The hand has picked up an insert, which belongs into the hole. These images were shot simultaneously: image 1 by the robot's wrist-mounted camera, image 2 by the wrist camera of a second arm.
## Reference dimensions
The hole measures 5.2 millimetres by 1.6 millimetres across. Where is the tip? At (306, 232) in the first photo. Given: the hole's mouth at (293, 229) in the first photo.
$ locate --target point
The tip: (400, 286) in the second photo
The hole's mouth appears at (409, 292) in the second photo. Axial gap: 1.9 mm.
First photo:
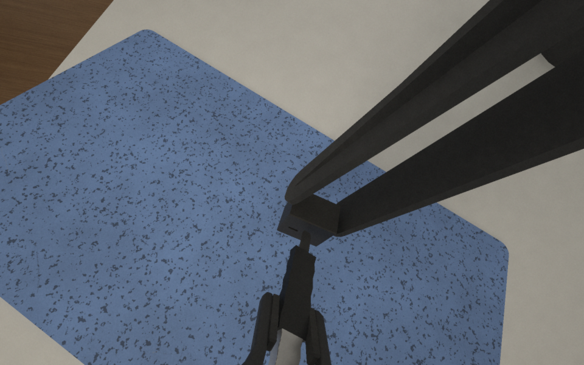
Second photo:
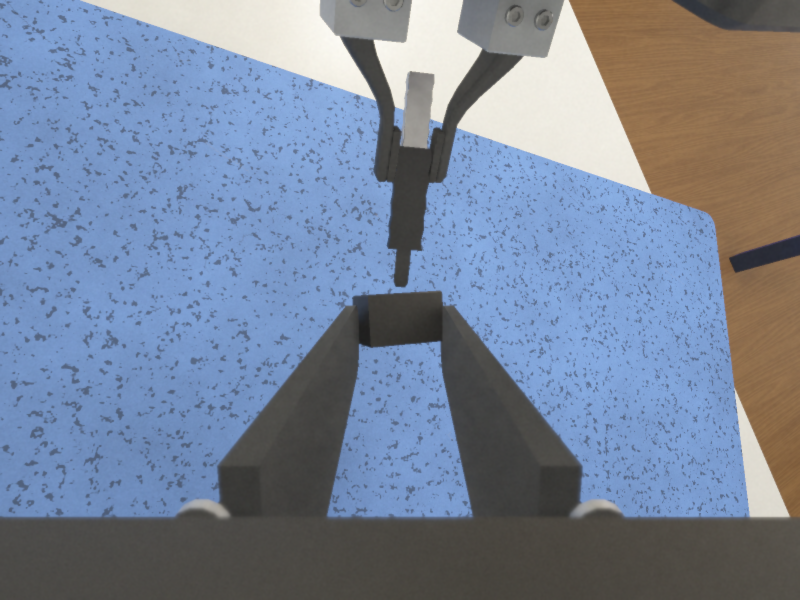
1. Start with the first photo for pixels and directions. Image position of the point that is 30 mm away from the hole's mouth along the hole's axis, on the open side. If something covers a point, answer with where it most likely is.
(274, 293)
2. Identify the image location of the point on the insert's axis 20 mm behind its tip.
(300, 268)
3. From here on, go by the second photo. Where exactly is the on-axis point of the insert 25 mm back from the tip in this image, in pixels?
(407, 208)
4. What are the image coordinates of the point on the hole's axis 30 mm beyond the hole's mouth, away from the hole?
(404, 203)
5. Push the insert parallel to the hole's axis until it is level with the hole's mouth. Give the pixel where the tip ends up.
(400, 292)
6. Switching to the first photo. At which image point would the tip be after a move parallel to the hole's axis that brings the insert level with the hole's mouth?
(307, 228)
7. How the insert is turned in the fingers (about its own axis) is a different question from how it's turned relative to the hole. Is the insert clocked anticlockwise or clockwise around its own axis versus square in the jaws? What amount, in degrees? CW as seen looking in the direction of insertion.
Hard to tell from this view: somewhere between 17° clockwise and 14° anticlockwise. I'd look again from closer, or from another side.
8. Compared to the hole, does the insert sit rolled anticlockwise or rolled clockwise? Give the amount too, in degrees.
Can't tell exactly from this view: somewhere between 27° clockwise and 5° anticlockwise. I'd look again from closer, or from another side.
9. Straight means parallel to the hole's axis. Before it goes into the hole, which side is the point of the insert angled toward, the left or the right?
It's angled toward the left.
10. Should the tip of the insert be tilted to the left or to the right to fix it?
The tip should be tilted to the right.
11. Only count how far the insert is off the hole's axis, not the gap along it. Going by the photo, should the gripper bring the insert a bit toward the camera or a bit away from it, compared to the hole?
A bit away from the camera, 5.1 mm.
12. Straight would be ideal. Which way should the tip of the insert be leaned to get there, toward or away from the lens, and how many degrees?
Toward the lens, 19°
